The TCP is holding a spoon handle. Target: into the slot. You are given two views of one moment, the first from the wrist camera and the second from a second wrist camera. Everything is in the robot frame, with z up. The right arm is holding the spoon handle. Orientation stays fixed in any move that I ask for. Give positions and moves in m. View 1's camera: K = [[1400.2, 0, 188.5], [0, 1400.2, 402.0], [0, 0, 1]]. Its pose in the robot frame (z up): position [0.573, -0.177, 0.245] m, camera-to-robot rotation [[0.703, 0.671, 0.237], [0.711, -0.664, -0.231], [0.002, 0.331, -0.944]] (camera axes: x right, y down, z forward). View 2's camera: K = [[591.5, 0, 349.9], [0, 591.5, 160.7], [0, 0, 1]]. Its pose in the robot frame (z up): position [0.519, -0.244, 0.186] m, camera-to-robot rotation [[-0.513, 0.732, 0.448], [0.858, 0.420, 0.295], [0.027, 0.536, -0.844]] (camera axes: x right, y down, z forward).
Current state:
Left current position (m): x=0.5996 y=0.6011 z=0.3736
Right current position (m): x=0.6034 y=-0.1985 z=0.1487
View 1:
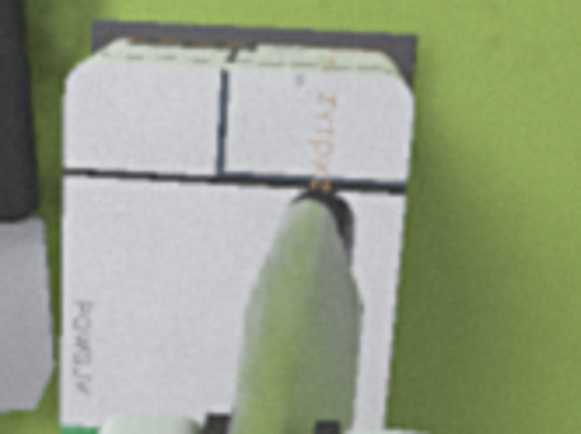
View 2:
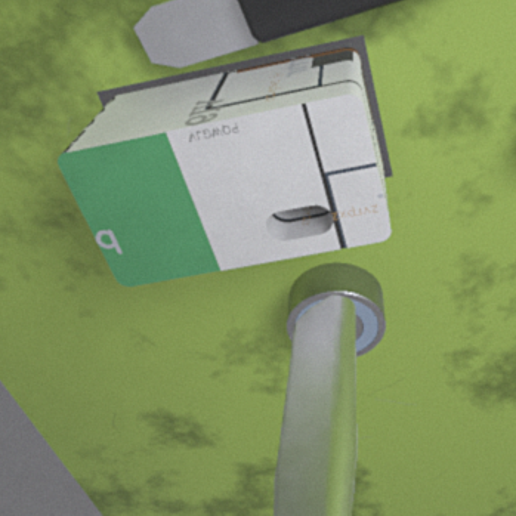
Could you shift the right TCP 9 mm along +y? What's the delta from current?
x=0.0000 y=0.0090 z=0.0000
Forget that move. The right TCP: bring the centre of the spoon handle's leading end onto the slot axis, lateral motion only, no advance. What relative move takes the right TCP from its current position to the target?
x=0.0062 y=-0.0065 z=0.0000
